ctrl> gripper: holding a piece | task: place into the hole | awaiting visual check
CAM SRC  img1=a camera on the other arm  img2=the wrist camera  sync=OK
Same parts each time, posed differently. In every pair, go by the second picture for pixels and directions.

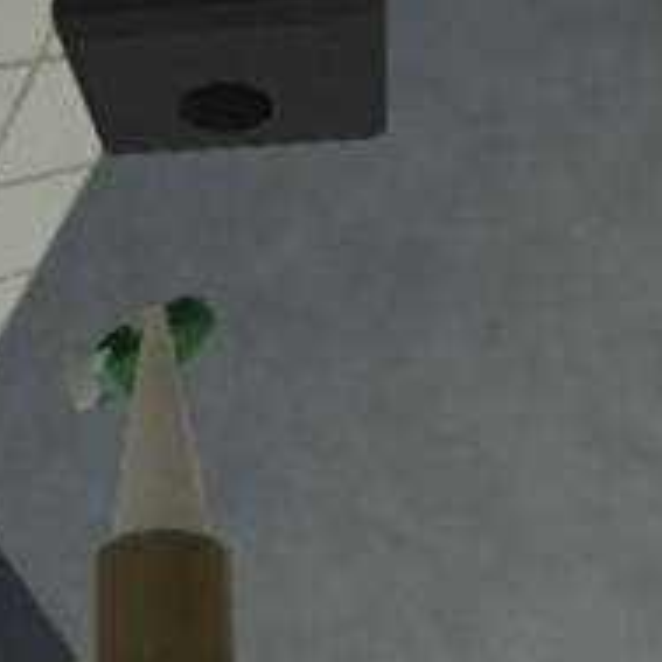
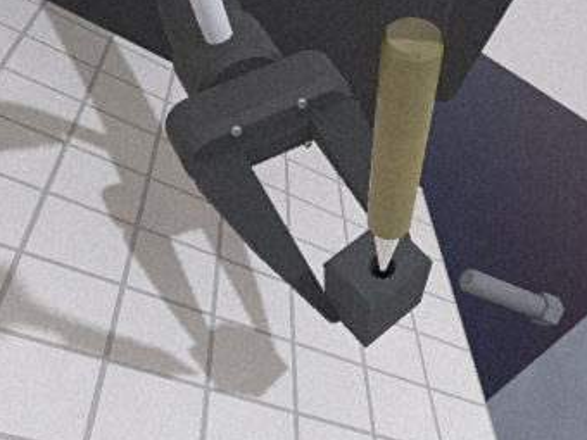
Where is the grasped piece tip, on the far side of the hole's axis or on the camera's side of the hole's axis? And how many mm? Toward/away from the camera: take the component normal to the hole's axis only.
Camera's side, 10.7 mm
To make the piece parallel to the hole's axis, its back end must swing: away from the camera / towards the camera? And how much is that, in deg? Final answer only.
Towards, 5°
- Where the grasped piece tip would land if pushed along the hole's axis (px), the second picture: (379, 292)

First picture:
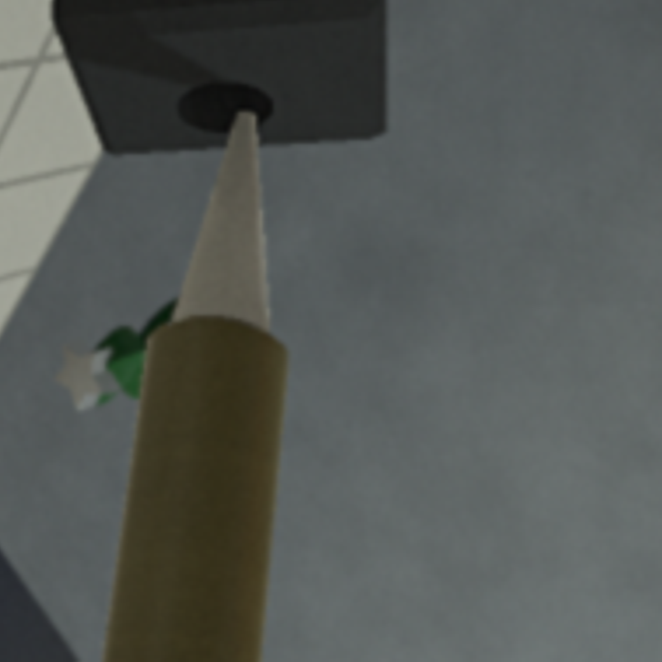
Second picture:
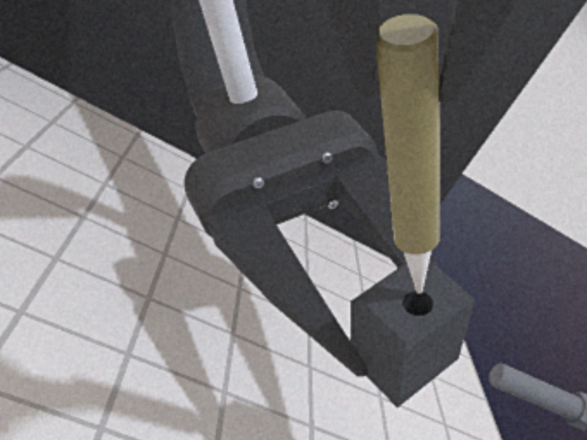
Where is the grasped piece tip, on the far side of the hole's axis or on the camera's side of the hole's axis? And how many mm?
Far side, 3.3 mm
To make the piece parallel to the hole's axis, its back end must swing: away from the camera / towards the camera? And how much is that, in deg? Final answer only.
Away, 1°
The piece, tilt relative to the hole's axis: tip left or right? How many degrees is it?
Right, 7°
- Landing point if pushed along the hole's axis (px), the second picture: (418, 295)

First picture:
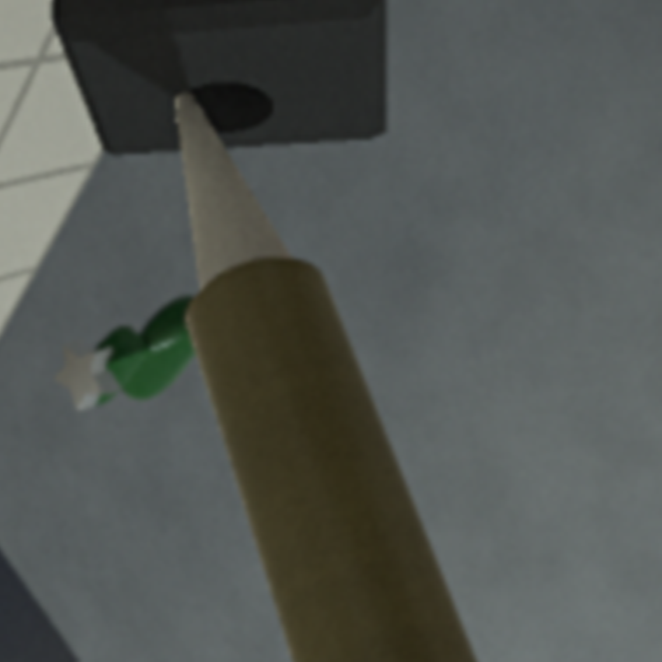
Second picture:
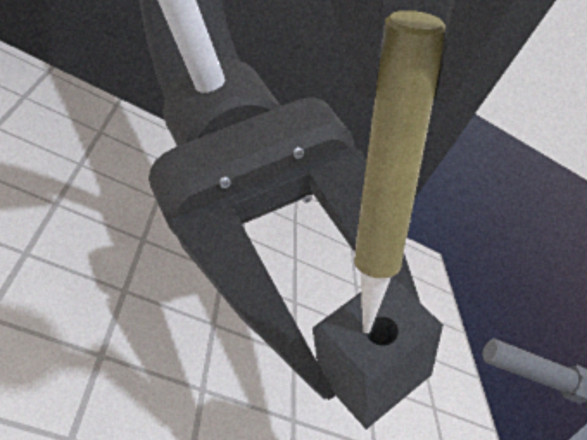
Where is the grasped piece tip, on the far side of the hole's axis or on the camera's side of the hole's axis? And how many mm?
Camera's side, 0.5 mm
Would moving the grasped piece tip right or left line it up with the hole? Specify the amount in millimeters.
Right, 4.9 mm
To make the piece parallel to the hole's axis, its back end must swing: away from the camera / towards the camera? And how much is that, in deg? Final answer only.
Towards, 19°
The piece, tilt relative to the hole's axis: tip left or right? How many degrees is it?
Left, 6°
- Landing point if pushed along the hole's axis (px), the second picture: (366, 331)

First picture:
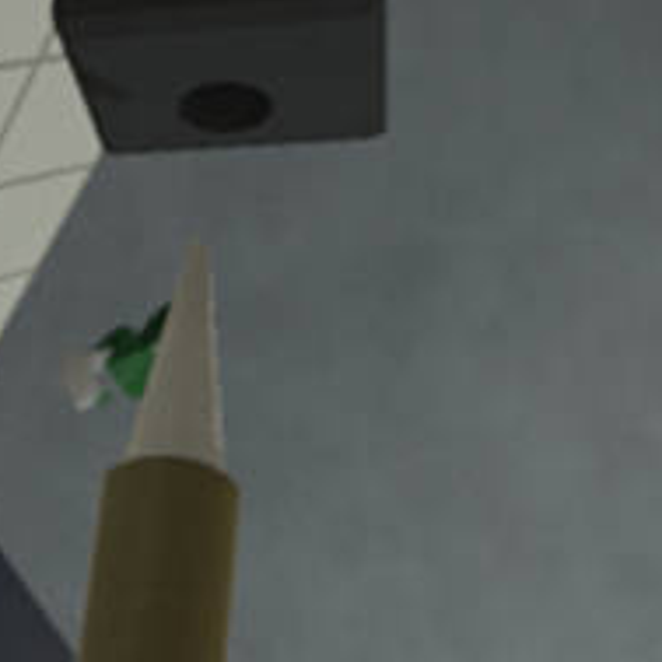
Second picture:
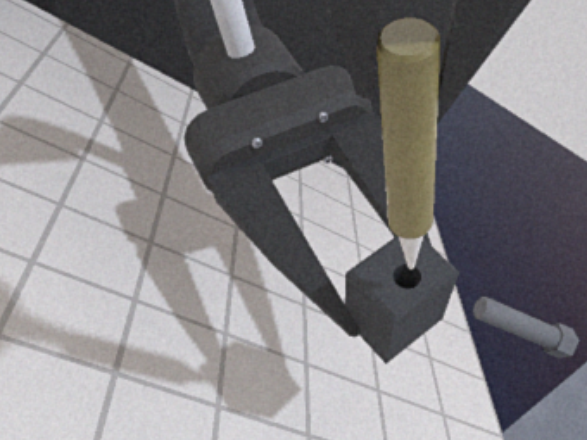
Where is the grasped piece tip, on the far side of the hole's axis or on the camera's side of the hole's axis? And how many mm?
Camera's side, 4.2 mm
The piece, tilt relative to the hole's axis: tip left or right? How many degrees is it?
Right, 7°
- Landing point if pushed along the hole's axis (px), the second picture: (406, 286)

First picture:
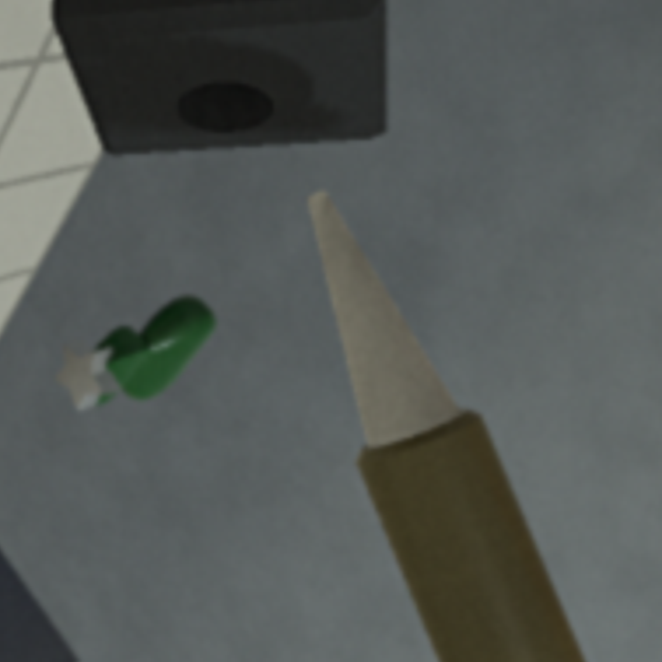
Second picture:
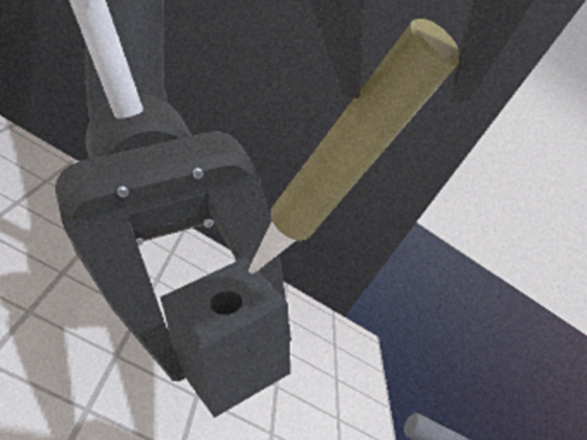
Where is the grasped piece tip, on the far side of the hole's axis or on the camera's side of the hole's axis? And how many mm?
Far side, 2.8 mm
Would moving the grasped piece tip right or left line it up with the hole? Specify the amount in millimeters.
Left, 9.1 mm
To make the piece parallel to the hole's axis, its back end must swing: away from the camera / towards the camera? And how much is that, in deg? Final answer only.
Away, 11°
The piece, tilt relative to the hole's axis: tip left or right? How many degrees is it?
Left, 28°
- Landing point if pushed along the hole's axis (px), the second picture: (253, 293)
